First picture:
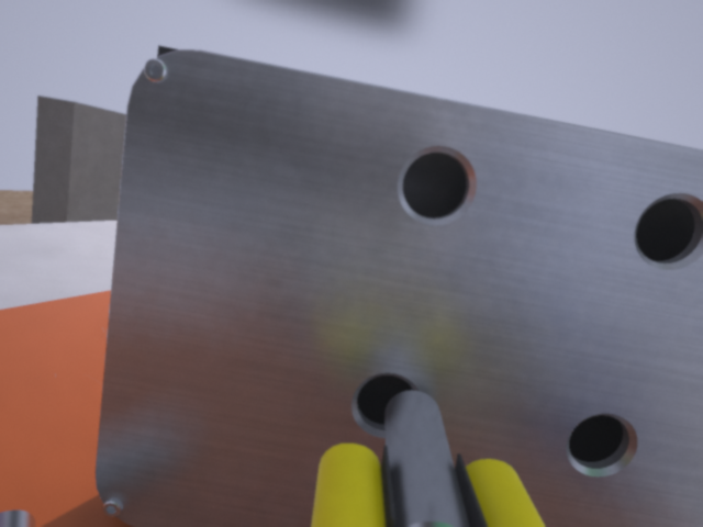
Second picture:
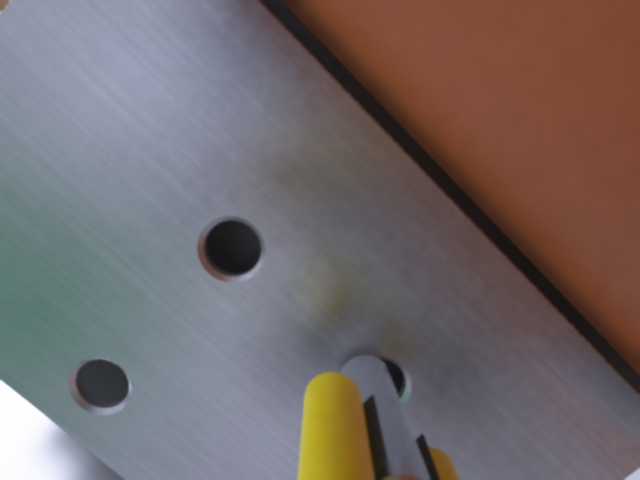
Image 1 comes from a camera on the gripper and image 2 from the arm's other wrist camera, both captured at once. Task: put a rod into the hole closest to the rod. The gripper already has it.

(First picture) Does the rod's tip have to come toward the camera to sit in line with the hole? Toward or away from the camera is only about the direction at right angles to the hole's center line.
yes
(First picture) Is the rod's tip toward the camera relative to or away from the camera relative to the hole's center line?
away
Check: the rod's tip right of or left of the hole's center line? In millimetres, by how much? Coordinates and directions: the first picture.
right, 5.1 mm
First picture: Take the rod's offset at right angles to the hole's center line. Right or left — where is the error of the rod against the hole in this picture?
Right
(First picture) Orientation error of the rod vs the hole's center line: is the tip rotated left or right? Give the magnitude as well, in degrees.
right, 3 degrees
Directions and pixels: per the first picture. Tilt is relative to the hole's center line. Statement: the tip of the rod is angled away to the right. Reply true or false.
true
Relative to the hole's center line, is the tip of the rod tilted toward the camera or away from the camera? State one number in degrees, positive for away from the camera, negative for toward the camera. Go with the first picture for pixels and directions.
0
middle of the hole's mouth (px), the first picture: (387, 406)
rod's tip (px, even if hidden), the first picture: (412, 413)
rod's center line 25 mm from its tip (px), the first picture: (424, 505)
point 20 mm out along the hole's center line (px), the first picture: (395, 469)
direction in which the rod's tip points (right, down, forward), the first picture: [0.07, -0.19, 0.98]
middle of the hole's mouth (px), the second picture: (379, 386)
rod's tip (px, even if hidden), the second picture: (364, 376)
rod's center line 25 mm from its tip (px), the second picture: (386, 459)
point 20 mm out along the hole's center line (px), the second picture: (394, 448)
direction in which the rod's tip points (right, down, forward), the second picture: [-0.04, -0.19, 0.98]
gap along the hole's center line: 1.5 mm
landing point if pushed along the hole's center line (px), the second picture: (363, 372)
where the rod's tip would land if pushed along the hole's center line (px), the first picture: (411, 409)
